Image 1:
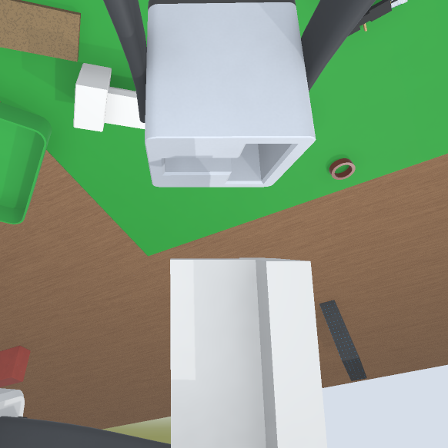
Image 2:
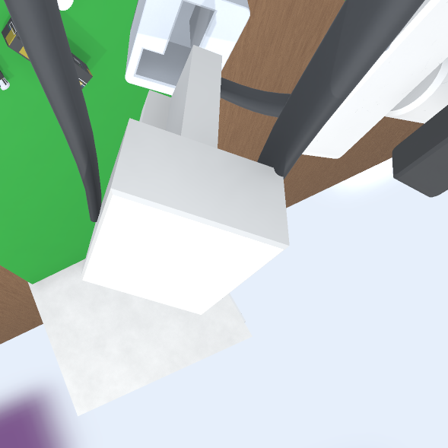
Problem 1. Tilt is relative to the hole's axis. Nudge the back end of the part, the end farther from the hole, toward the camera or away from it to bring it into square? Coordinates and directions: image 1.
Toward the camera
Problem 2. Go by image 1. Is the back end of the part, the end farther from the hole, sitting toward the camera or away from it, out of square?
Away from it
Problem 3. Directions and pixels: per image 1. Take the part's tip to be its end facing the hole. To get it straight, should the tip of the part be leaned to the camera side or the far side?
Lean it 6° to the far side.
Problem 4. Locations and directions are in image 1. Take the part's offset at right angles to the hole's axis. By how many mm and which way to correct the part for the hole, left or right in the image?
1.3 mm left
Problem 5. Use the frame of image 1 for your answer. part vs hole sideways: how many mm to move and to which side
1.3 mm, left
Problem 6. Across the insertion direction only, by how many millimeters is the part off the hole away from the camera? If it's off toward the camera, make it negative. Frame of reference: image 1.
-3.6 mm
